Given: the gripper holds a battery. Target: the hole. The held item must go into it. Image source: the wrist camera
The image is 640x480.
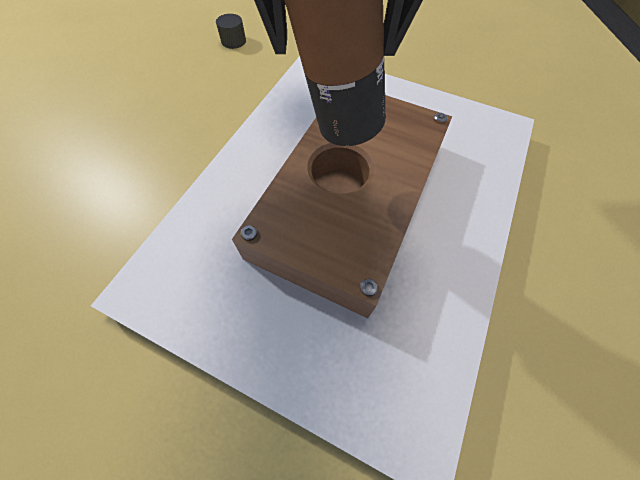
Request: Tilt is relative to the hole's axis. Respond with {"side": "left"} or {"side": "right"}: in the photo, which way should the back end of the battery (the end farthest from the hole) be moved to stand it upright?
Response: {"side": "right"}
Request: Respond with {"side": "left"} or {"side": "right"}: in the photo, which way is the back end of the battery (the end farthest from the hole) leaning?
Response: {"side": "left"}
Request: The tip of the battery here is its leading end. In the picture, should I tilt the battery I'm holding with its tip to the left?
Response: Yes
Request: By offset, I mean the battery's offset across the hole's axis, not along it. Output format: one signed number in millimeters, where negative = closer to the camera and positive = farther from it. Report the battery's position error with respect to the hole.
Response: -3.6
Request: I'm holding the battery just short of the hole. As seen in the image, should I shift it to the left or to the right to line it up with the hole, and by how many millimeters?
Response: To the left, 2.6 mm
